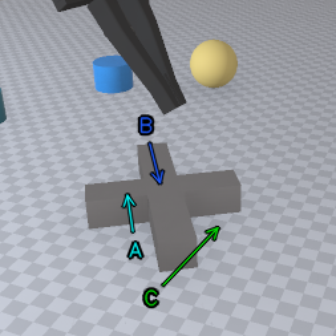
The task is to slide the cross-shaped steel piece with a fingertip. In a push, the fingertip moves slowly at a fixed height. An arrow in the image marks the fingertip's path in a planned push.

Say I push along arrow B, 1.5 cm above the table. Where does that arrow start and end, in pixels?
From (149, 143) to (159, 182)

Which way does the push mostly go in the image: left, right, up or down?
down

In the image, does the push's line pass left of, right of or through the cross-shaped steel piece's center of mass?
Through it

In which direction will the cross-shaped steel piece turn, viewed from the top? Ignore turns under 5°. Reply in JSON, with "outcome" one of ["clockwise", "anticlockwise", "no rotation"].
{"outcome": "no rotation"}
